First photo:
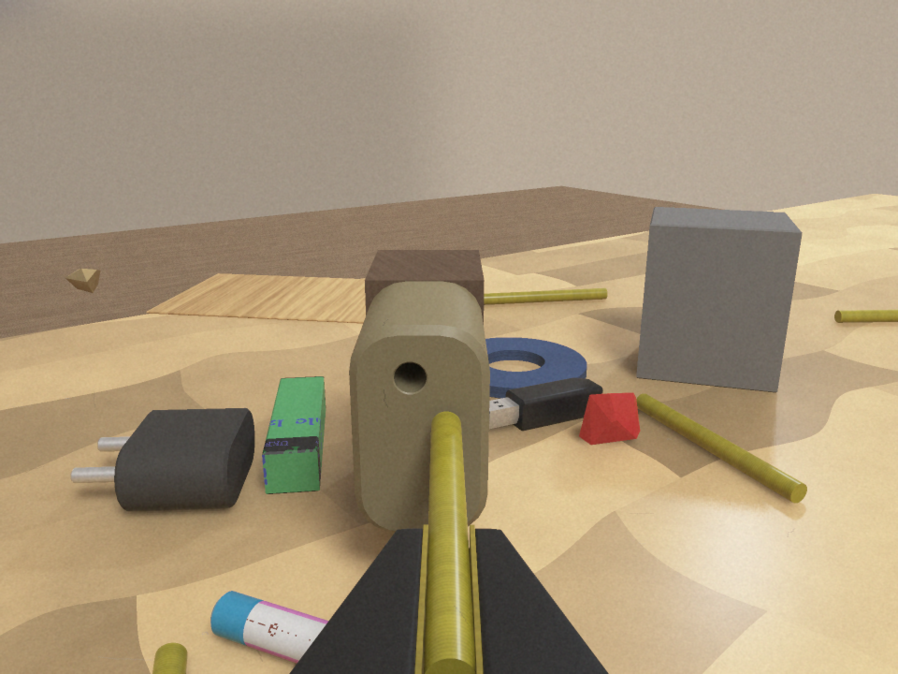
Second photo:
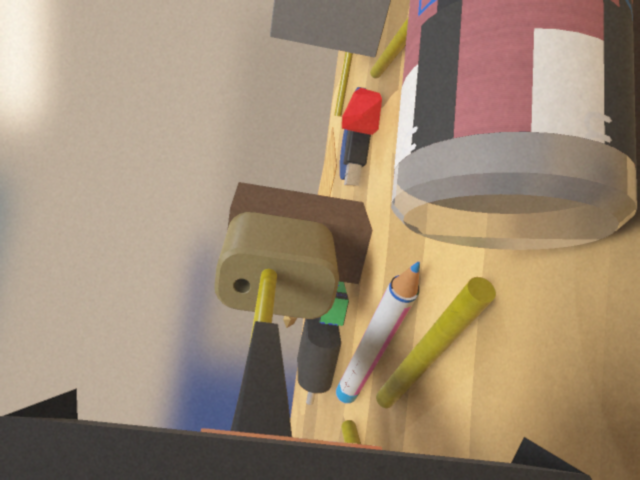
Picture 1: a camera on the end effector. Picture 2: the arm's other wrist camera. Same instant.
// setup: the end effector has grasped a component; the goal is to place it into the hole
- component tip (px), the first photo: (446,425)
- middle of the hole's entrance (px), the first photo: (410,378)
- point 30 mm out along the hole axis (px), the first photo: (401,444)
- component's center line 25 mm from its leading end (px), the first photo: (447,484)
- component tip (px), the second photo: (269,275)
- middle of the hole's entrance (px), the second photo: (242,286)
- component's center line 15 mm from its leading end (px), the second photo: (266,295)
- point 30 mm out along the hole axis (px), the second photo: (233,330)
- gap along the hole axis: 1.5 mm
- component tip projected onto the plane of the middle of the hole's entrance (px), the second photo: (269,273)
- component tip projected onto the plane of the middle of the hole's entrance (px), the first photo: (446,422)
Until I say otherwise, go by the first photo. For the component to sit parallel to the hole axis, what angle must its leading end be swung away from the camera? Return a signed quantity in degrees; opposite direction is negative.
-1
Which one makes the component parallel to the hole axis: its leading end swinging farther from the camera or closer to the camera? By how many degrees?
1 deg closer
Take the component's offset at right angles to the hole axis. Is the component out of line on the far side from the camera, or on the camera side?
On the far side from the camera, 9.5 mm.
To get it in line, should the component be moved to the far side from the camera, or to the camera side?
To the camera side, 9.5 mm.
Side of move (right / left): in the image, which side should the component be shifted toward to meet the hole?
Left
